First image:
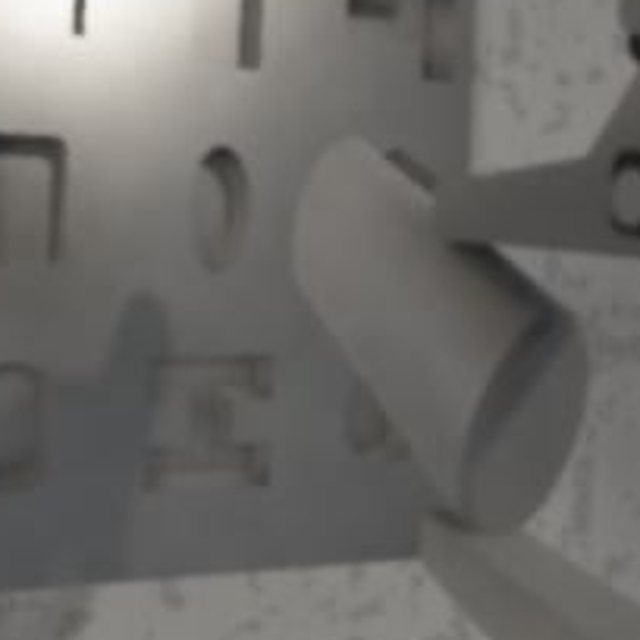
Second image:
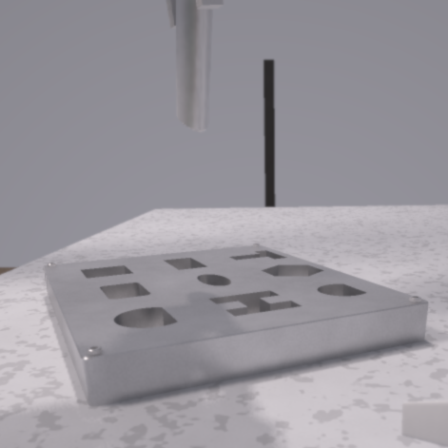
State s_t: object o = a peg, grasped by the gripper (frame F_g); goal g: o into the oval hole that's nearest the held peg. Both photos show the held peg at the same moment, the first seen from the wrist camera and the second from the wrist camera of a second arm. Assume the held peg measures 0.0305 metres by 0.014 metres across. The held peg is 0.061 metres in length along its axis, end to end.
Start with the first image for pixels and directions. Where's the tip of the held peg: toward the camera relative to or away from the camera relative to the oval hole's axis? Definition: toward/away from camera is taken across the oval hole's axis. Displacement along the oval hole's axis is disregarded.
Toward

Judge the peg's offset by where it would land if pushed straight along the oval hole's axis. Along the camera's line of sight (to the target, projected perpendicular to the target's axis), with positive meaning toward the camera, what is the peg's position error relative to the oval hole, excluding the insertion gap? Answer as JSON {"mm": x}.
{"mm": 8}

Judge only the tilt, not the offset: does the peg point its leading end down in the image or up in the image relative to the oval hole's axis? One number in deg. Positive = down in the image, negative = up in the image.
-22

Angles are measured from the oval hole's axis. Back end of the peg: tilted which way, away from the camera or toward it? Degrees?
Toward the camera, 2°

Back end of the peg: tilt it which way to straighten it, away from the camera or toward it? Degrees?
Away from the camera, 2°
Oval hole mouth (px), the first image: (219, 208)
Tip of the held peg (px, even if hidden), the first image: (332, 217)
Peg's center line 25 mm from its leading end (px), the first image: (393, 285)
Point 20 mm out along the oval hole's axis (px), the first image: (245, 210)
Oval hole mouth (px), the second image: (213, 279)
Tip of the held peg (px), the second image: (192, 121)
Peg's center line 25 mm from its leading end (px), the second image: (192, 67)
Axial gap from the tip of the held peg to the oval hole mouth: 84 mm
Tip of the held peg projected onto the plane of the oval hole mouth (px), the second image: (201, 281)
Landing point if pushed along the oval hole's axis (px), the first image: (191, 209)

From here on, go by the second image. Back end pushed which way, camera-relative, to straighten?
Away from the camera.
